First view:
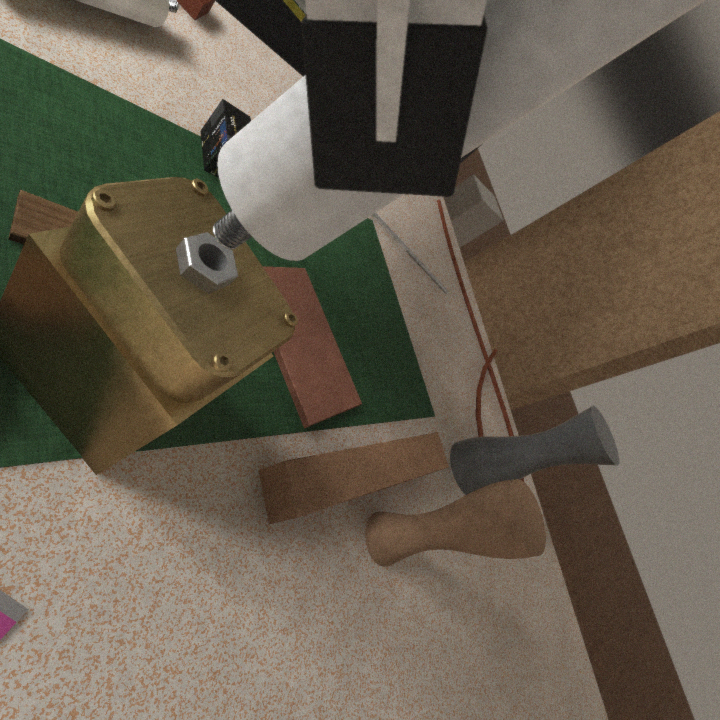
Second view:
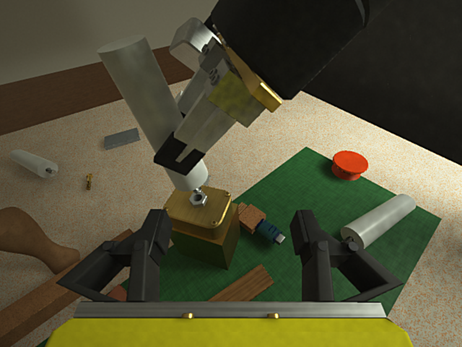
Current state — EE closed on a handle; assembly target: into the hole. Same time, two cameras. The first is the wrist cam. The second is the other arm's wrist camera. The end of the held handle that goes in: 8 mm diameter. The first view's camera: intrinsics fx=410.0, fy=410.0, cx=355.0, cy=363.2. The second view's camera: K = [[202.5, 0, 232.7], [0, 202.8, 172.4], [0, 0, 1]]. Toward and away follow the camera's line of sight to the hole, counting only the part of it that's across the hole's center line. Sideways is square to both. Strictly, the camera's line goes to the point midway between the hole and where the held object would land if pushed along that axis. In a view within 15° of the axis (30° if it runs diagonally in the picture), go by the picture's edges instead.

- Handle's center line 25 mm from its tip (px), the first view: (292, 186)
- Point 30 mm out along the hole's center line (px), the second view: (190, 176)
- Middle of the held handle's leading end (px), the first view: (224, 236)
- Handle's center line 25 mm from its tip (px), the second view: (187, 171)
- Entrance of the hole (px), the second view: (197, 197)
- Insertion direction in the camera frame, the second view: [0.06, 0.69, 0.72]
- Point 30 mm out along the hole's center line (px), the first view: (277, 190)
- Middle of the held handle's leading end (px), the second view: (197, 190)
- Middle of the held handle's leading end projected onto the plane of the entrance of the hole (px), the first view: (206, 255)
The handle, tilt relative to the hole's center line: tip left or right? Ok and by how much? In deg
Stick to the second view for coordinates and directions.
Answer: Right, 7°
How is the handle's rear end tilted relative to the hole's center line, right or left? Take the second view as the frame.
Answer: Left
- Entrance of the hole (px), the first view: (213, 257)
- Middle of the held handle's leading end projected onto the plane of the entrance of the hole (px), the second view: (199, 196)
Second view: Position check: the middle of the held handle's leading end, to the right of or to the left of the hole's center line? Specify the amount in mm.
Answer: Right, 1.8 mm
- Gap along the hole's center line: 9.5 mm
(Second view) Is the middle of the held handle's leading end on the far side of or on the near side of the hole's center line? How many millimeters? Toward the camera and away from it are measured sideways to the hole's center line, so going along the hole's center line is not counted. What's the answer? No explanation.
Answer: Far side, 0.5 mm
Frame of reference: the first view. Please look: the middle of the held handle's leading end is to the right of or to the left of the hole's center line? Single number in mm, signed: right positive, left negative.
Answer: -1.5
